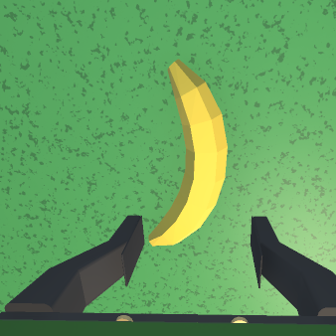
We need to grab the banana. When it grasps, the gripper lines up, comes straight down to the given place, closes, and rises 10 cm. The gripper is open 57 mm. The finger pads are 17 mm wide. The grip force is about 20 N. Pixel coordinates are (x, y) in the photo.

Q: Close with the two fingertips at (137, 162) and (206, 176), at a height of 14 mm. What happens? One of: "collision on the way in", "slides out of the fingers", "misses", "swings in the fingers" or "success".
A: collision on the way in
